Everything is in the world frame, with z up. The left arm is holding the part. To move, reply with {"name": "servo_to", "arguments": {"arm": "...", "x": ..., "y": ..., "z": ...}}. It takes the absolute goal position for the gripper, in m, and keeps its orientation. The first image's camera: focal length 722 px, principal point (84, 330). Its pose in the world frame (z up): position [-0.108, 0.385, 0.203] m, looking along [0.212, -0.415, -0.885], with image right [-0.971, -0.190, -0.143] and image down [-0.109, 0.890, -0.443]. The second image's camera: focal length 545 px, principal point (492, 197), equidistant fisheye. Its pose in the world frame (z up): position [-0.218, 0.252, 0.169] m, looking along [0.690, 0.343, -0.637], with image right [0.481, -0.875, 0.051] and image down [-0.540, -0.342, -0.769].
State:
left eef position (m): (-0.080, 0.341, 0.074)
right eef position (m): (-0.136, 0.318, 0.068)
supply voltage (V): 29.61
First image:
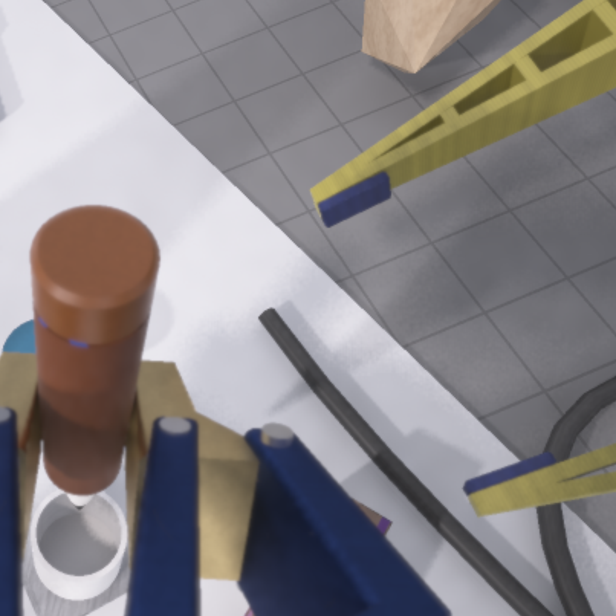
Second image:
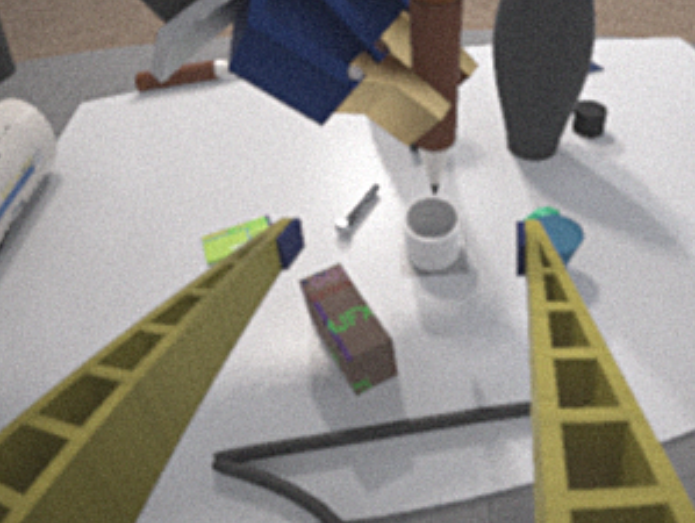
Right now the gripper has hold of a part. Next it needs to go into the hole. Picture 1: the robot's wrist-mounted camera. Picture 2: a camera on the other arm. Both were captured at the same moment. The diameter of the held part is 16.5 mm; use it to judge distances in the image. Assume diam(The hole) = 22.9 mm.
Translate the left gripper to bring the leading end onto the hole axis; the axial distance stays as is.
{"name": "servo_to", "arguments": {"arm": "left", "x": -0.080, "y": 0.342, "z": 0.074}}
